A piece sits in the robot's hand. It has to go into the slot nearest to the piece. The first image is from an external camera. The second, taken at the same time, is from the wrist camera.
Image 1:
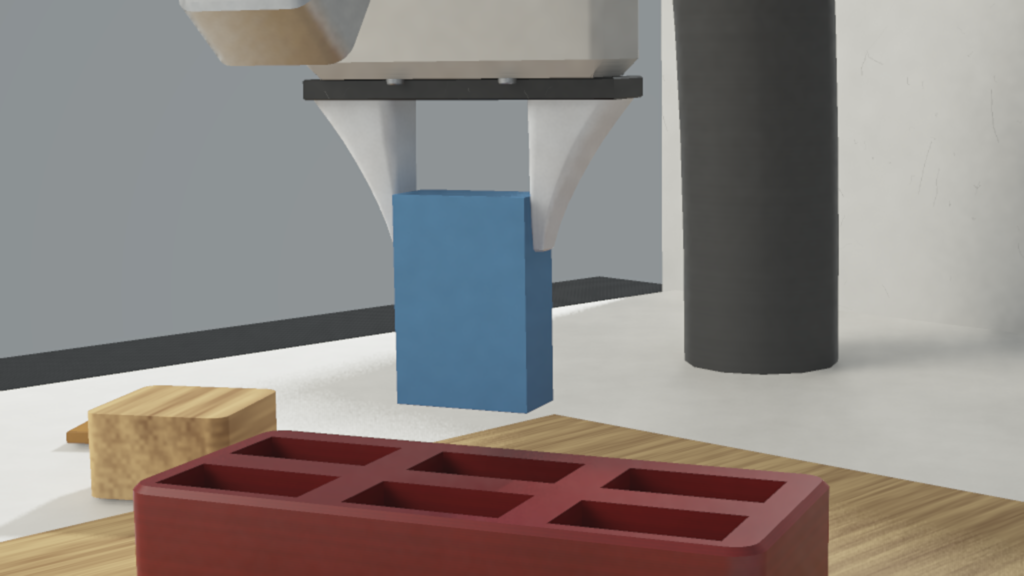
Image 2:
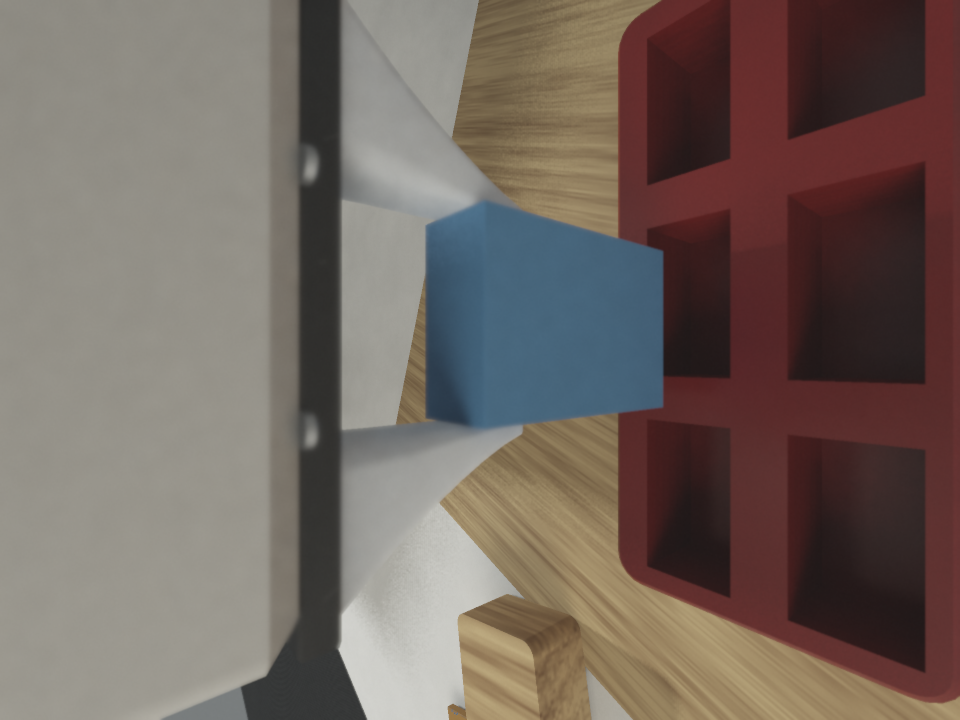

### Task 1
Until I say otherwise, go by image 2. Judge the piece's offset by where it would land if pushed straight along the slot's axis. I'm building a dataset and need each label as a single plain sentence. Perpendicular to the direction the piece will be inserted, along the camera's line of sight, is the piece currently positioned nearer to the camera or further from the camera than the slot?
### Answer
It is positioned further from the camera.
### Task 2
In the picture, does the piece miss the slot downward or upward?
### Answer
It misses downward in the picture.
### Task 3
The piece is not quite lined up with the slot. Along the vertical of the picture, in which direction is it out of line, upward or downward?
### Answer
Downward
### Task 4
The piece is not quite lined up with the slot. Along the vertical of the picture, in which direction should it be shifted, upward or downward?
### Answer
Upward
